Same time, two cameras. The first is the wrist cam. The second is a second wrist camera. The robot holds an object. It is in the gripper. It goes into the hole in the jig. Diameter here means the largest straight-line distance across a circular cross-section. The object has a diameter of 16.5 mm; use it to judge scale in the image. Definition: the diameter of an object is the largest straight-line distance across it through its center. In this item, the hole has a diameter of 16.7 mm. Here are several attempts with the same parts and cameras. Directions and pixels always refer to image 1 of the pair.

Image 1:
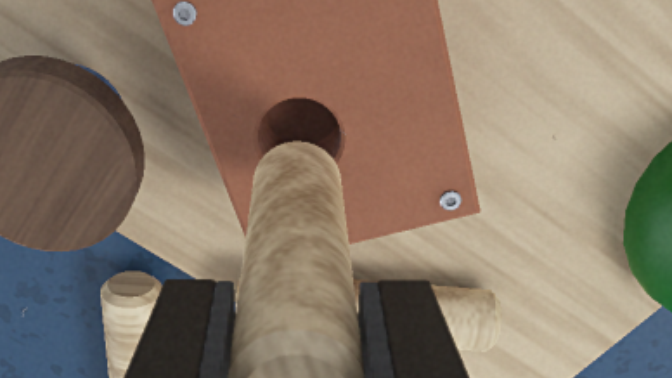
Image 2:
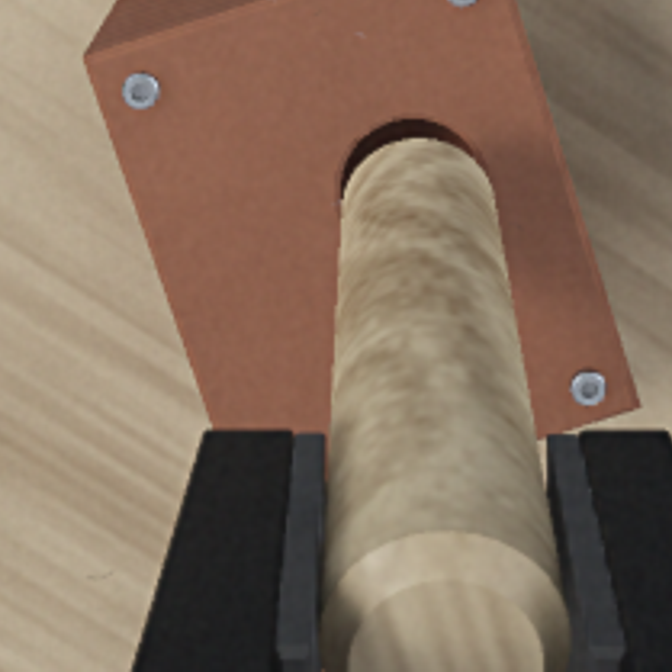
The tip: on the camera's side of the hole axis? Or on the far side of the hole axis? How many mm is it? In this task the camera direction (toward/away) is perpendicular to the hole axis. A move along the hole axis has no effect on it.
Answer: Far side, 2.9 mm
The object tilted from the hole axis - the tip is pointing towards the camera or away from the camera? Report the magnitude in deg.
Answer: Away, 5°
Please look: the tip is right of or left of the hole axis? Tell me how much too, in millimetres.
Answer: Right, 0.4 mm
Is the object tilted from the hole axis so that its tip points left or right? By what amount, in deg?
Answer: Left, 2°
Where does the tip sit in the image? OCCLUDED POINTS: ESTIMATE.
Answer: (297, 179)
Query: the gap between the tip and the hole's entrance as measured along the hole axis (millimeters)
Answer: 12.1 mm

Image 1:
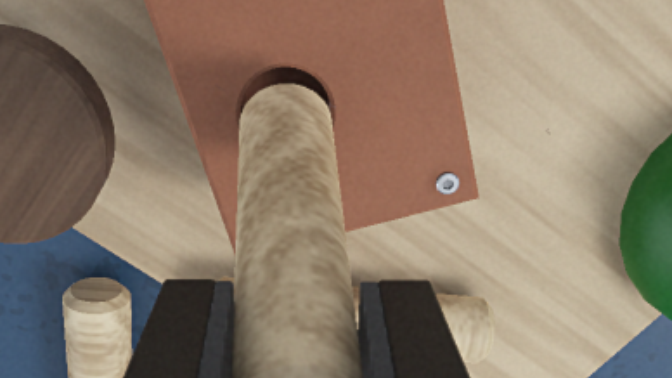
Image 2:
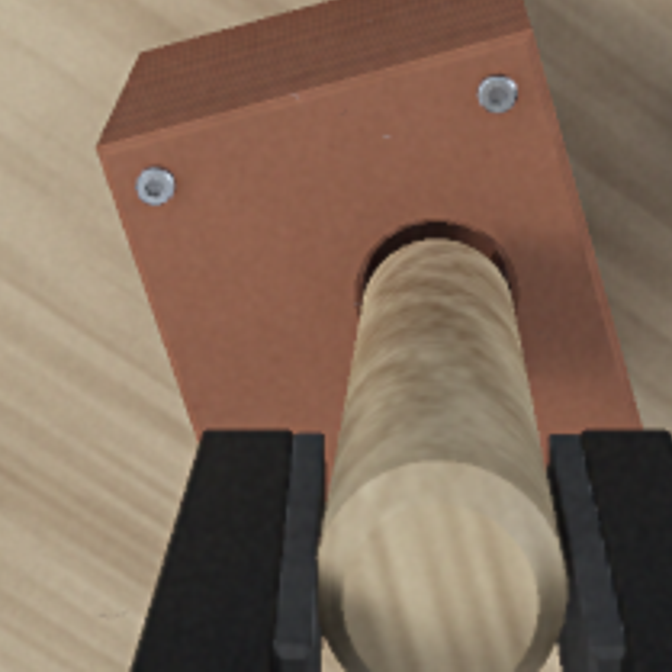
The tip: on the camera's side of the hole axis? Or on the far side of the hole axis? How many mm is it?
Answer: 0.0 mm
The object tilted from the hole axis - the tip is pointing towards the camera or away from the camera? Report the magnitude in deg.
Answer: Towards, 14°
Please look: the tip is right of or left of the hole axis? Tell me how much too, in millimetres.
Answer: 0.0 mm
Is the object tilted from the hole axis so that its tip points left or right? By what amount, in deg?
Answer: Left, 3°
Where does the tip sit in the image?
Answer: (285, 119)
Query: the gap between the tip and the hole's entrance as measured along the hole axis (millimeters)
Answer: 3.5 mm
